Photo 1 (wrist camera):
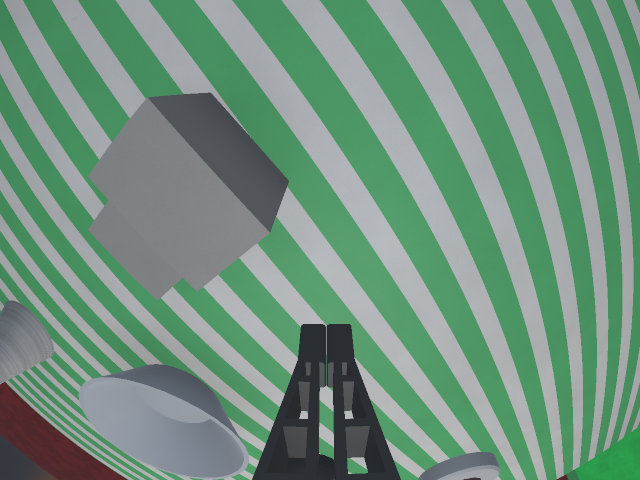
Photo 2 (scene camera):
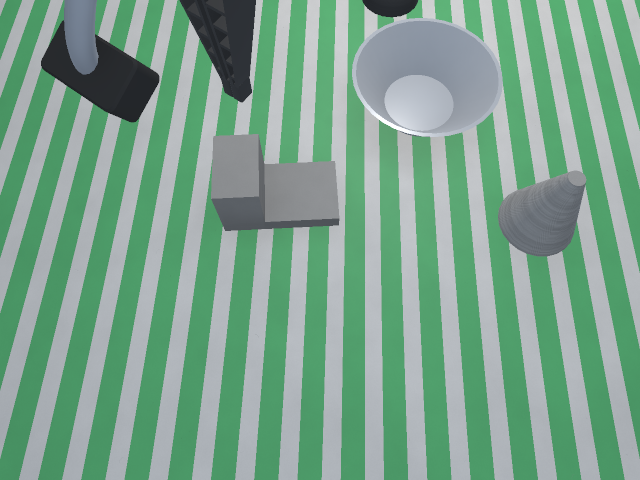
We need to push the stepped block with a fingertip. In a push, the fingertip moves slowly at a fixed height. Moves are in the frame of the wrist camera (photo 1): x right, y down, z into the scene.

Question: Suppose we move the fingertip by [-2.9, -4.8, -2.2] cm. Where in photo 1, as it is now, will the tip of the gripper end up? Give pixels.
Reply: [236, 209]

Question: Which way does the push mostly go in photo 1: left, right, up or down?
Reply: up

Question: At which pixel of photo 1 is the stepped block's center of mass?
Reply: [185, 194]

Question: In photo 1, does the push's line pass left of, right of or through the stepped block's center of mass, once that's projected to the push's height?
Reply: Right of it

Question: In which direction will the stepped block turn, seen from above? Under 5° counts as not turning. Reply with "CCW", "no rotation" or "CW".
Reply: CCW

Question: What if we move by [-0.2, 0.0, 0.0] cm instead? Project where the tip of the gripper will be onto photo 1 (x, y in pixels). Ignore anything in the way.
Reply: [320, 337]

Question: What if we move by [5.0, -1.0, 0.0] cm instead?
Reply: [448, 309]

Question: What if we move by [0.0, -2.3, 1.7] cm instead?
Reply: [325, 275]

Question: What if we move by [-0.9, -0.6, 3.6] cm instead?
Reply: [307, 305]
